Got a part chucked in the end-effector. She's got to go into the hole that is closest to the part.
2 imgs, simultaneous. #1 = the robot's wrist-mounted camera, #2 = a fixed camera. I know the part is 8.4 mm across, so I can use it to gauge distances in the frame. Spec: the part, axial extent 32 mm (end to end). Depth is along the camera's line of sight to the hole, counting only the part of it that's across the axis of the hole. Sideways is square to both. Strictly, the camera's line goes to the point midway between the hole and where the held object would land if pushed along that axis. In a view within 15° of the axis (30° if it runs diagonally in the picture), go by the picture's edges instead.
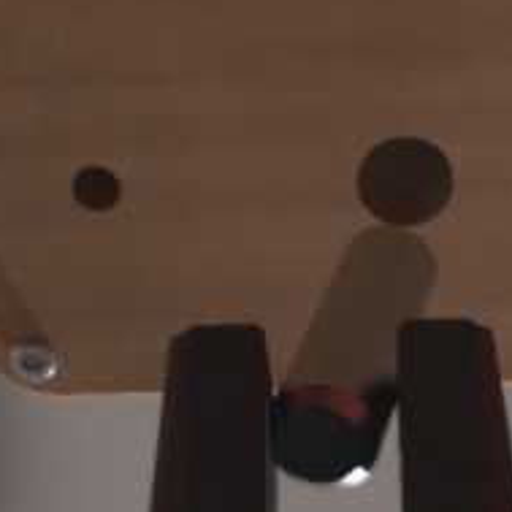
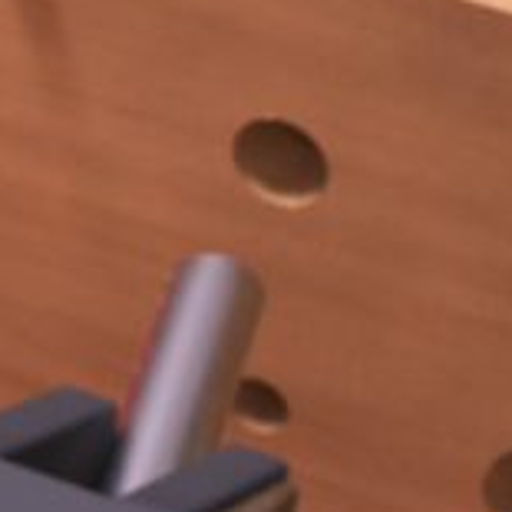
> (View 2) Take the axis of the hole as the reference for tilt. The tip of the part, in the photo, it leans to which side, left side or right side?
left

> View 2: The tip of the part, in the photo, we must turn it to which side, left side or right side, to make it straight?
right

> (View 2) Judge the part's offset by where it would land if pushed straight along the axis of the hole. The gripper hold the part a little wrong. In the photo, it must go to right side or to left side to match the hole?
Left side

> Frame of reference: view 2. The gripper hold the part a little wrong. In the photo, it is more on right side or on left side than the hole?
Right side
